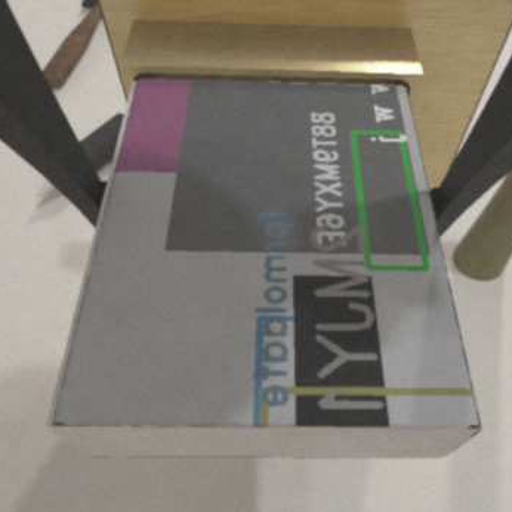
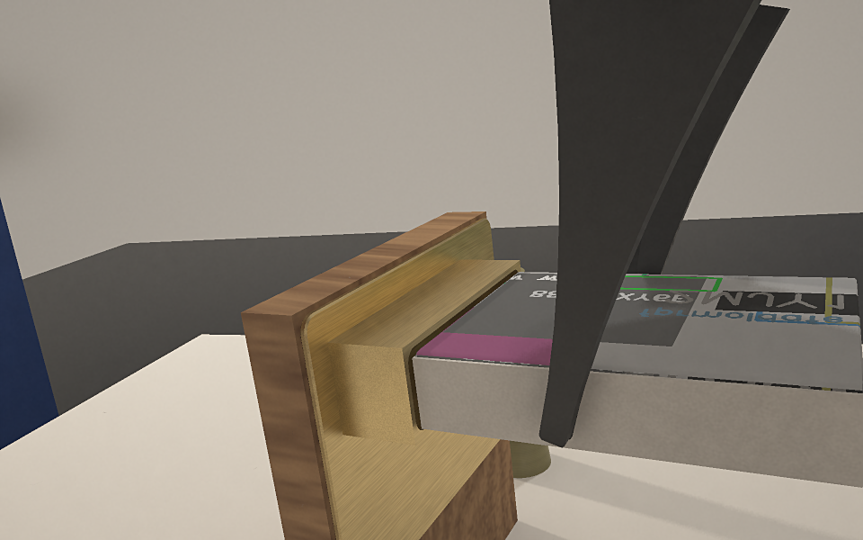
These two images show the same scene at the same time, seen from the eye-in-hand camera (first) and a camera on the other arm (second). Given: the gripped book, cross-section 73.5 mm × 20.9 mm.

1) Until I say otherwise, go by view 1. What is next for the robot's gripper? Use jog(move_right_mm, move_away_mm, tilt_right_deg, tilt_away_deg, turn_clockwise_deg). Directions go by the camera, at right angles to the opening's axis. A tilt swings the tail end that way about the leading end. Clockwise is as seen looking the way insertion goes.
jog(0.0, 0.0, 0, 0, 0)

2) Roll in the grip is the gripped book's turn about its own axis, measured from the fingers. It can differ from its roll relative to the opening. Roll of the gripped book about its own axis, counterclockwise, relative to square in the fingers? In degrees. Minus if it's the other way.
0
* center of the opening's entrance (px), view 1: (272, 115)
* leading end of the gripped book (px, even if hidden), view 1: (272, 117)
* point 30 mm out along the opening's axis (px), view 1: (271, 190)
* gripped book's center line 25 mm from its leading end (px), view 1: (271, 179)
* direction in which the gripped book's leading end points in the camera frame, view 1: [0.00, -0.89, 0.47]
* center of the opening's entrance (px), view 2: (474, 339)
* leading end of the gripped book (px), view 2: (477, 340)
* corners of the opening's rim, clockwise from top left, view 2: (406, 352), (518, 266), (524, 331), (417, 435)
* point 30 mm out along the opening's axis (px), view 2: (576, 346)
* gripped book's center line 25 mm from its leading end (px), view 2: (561, 345)
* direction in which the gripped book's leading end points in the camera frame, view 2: [-0.88, -0.02, 0.47]
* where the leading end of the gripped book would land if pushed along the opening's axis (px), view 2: (474, 339)
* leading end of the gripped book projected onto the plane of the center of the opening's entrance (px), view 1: (272, 115)
